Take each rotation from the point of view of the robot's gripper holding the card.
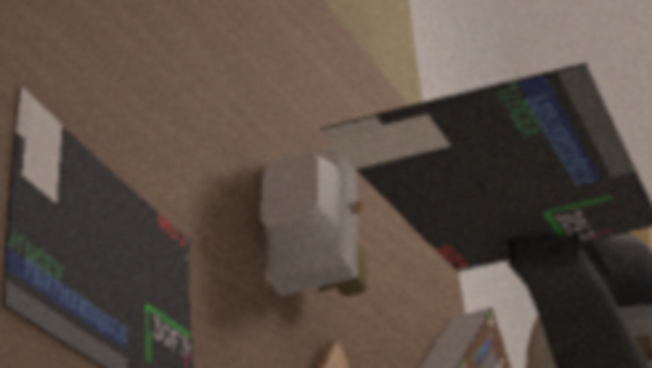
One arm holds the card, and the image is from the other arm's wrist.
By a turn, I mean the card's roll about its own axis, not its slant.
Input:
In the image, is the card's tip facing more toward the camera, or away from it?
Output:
Toward
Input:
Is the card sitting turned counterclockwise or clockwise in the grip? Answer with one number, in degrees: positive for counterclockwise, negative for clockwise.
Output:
-9
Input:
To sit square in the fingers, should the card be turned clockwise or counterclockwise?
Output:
Counterclockwise
